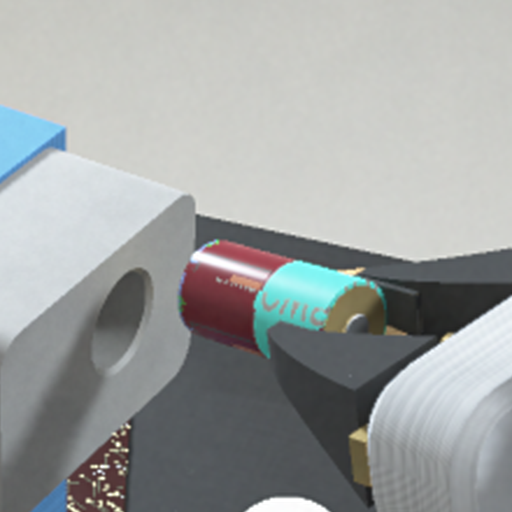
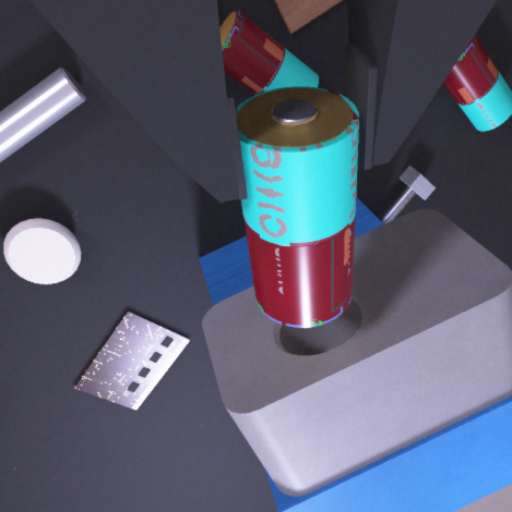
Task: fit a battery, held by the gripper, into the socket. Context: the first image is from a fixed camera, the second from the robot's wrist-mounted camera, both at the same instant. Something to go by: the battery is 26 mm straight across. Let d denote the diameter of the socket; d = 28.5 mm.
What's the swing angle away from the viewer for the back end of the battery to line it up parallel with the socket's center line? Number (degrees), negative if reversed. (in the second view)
+12

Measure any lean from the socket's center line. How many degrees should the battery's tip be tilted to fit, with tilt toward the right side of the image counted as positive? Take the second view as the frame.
14°

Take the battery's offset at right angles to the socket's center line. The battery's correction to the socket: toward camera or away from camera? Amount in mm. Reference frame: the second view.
Away from camera, 19.7 mm.

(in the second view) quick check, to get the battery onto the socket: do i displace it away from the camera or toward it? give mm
away from the camera, 19.7 mm
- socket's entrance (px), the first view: [123, 322]
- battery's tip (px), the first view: [211, 288]
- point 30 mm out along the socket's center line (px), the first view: [216, 357]
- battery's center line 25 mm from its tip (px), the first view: [280, 309]
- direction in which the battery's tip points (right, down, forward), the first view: [-0.64, -0.32, 0.70]
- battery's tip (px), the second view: [303, 292]
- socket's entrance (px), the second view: [318, 320]
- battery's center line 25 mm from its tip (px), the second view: [299, 217]
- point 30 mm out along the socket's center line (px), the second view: [287, 246]
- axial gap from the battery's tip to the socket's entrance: 26.2 mm
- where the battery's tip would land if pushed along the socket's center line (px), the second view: [331, 359]
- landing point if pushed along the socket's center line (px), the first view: [128, 258]

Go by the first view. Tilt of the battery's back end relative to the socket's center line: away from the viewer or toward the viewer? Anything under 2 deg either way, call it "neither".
toward

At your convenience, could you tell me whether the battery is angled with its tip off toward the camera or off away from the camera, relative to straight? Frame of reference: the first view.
Away
